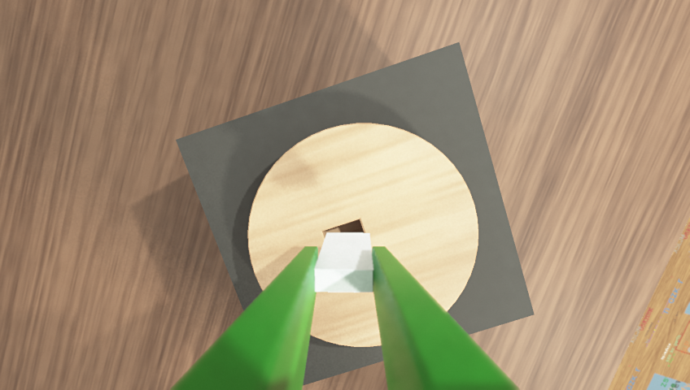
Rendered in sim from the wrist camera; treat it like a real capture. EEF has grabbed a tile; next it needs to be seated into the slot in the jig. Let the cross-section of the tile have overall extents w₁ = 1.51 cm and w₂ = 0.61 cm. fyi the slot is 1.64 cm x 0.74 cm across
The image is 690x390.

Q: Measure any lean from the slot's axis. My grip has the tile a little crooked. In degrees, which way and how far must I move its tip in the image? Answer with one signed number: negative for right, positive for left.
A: 2°
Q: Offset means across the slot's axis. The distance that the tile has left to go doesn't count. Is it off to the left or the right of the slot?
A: right
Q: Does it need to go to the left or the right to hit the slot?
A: left
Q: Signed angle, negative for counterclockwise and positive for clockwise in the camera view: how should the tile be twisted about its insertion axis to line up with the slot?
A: -18°
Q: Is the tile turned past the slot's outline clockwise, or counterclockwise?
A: clockwise
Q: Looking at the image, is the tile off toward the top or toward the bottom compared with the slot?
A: It's off toward the top of the image.
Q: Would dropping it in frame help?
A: Yes
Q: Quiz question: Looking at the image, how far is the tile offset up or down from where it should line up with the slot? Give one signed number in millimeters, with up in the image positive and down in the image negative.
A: +3 mm
